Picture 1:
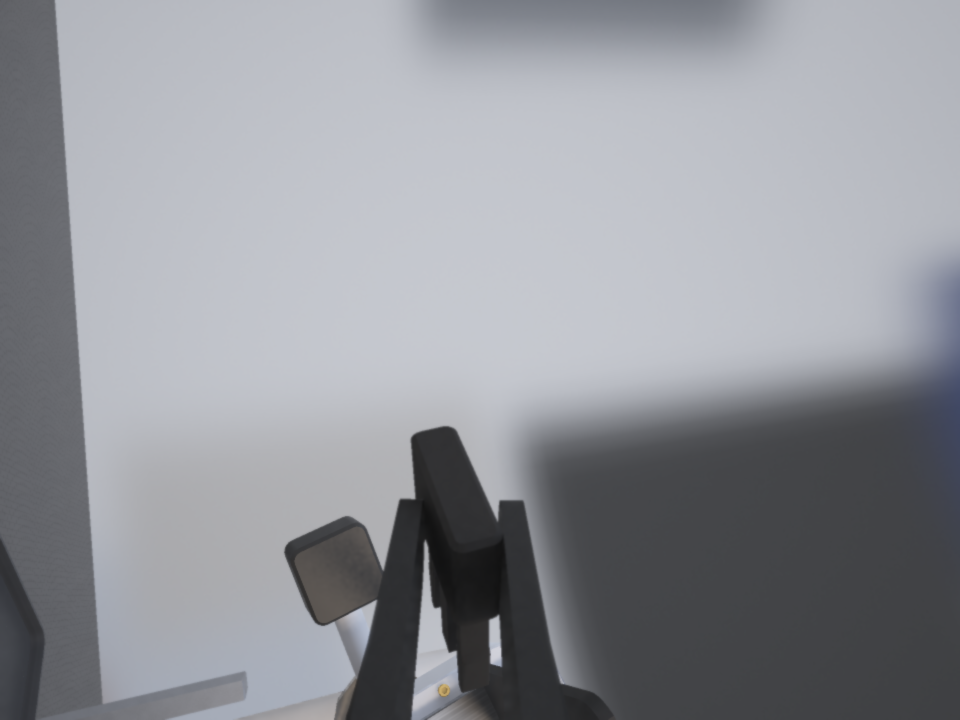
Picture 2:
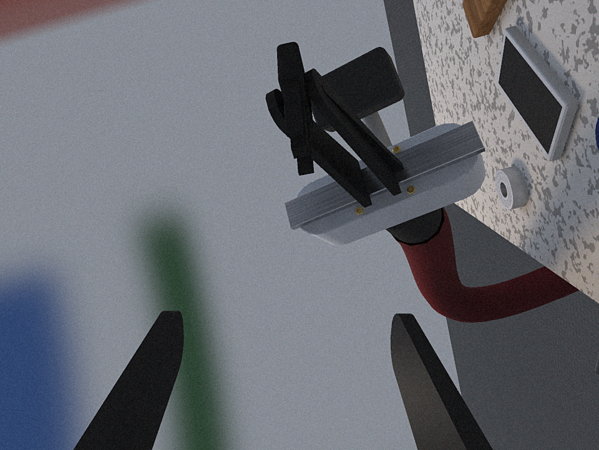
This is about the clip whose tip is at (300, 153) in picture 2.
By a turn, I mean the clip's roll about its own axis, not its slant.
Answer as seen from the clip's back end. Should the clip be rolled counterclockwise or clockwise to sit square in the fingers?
Clockwise
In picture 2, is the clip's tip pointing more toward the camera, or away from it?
Toward
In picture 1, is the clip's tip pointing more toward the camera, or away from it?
Away
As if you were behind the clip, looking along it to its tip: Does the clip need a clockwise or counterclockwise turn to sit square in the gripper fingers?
Clockwise
